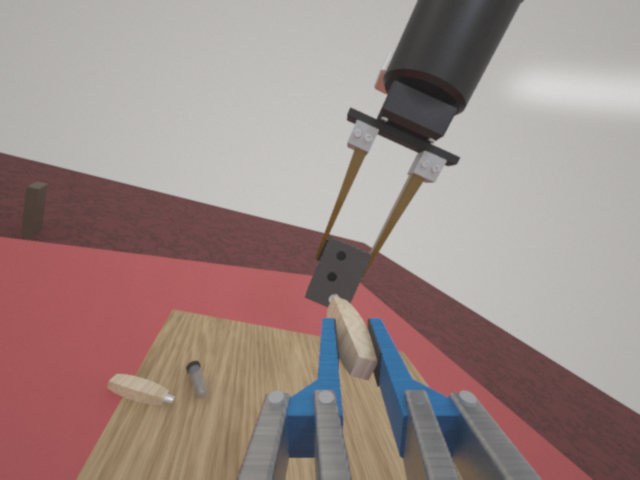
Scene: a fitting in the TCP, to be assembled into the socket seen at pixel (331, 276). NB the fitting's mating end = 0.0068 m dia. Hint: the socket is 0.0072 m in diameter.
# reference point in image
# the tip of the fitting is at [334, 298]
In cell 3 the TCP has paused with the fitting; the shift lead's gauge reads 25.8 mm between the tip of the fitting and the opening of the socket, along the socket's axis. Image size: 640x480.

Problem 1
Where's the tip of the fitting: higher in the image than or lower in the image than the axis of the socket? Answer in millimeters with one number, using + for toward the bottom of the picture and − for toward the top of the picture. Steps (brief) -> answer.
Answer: Leading end at [334, 298], socket at [331, 276]
Gap along the axis ≈ 25.8 mm
Pushed straight in, it lands at [333, 289]
Its miss has a component of 12.7 px toward the bottom of the picture
Scale that way ≈ 1.34 px/mm
Offset = 12.7 / 1.34 = 9.5 mm
So: +9.5
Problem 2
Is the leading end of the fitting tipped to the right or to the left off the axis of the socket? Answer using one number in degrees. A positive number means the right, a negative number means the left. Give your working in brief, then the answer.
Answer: Leading end at [334, 298]
50 mm back along its center line: [356, 350]
If it were straight, that would be at [337, 329]
The difference has a component of 19.1 px to the right
At about 2.23 px/mm, that's 19.1 / 2.23 = 8.6 mm
Its back end leans asin(8.6 / 50) = 10° that way, so its leading end points to the left
So: -10
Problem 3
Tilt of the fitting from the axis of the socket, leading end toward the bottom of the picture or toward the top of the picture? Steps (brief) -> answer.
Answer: Leading end at [334, 298]
50 mm back along its center line: [356, 350]
If it were straight, that would be at [337, 329]
The difference has a component of 22.9 px toward the bottom of the picture
At about 2.19 px/mm, that's 22.9 / 2.19 = 10.5 mm
Its back end leans asin(10.5 / 50) = 12° that way, so its leading end points toward the top of the picture
So: Up
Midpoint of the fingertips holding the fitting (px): [351, 332]
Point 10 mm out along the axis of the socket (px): [332, 279]
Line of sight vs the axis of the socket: 11 degrees
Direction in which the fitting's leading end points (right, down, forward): [-0.15, -0.25, 0.96]
